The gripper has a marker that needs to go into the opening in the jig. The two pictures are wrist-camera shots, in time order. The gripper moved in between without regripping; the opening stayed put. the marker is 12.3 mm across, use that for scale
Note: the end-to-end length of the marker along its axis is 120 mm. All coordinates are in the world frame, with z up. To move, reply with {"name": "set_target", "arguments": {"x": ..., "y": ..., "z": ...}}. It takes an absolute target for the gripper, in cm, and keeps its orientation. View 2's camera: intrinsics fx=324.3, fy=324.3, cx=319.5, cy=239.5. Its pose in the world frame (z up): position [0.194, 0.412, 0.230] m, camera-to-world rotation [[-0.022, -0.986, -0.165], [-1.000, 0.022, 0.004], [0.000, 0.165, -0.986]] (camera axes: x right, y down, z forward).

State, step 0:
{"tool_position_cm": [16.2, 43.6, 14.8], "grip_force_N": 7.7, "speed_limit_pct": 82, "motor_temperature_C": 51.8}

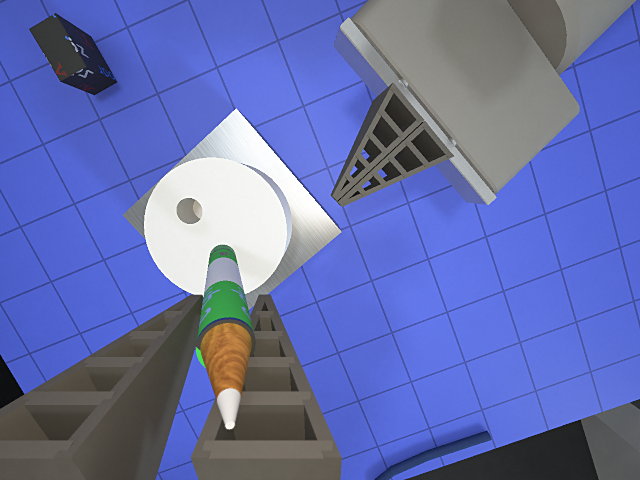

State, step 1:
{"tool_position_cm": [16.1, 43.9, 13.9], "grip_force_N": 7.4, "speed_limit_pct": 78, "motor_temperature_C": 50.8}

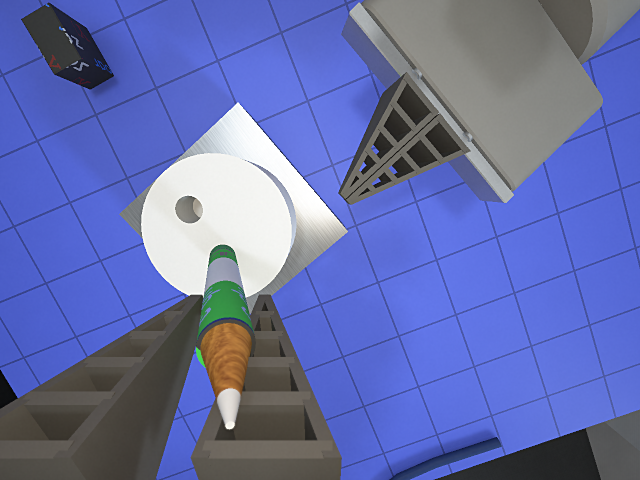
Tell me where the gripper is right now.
[16.1, 43.9, 13.9]
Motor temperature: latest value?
50.8 C
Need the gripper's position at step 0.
[16.2, 43.6, 14.8]
